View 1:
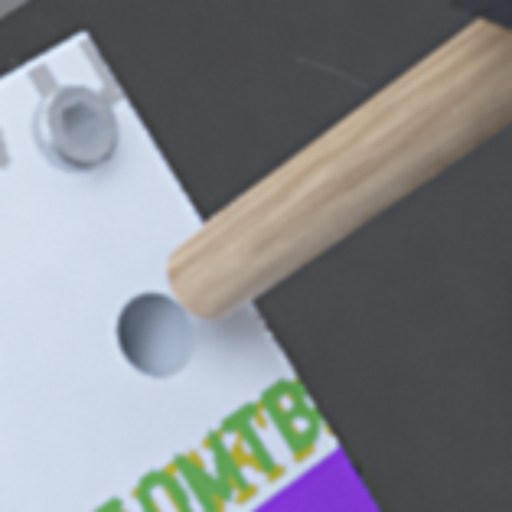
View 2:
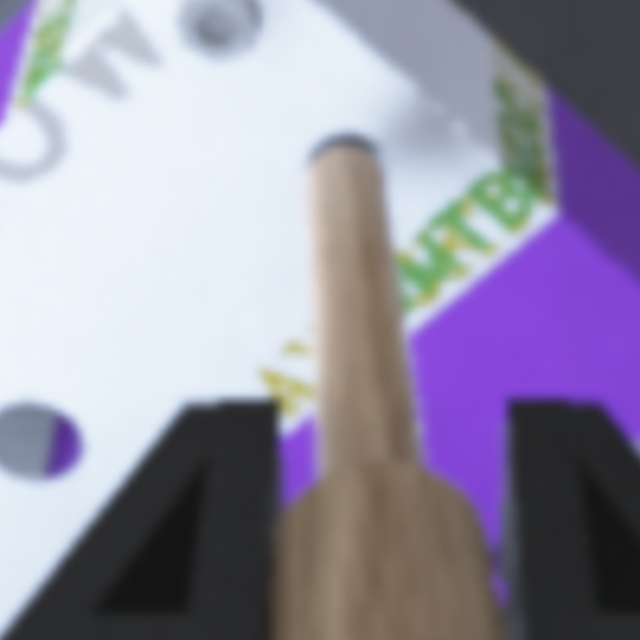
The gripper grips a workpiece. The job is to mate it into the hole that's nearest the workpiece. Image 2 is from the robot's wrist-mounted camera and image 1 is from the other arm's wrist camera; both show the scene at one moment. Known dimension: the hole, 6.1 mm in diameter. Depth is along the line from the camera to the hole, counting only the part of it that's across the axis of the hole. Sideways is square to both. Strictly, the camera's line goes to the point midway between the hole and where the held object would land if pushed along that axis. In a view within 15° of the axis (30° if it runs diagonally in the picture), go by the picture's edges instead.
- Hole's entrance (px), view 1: (155, 334)
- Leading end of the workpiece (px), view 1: (203, 280)
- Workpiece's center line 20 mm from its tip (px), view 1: (378, 155)
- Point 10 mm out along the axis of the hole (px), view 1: (224, 301)
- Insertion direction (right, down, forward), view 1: [-0.47, 0.20, 0.86]
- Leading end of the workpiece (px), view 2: (345, 185)
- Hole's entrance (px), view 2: (346, 167)
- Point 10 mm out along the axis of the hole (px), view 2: (344, 244)
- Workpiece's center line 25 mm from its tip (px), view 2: (360, 348)
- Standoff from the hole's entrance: 6.3 mm
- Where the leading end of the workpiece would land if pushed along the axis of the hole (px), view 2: (346, 138)
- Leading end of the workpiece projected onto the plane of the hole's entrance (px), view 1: (161, 301)

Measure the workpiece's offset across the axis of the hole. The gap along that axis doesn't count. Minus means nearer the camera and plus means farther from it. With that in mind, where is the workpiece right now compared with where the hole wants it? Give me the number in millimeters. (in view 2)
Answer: -2.4 mm

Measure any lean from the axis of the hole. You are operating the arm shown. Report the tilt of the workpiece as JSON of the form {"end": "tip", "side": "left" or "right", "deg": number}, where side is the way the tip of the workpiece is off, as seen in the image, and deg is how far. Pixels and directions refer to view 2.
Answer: {"end": "tip", "side": "left", "deg": 3}

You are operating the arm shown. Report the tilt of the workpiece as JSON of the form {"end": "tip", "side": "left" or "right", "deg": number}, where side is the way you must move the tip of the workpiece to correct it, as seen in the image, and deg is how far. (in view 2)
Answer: {"end": "tip", "side": "right", "deg": 3}

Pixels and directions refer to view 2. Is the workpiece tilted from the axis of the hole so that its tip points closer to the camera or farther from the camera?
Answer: Farther

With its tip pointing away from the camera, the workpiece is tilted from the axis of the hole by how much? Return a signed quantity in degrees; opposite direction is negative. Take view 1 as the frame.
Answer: -9
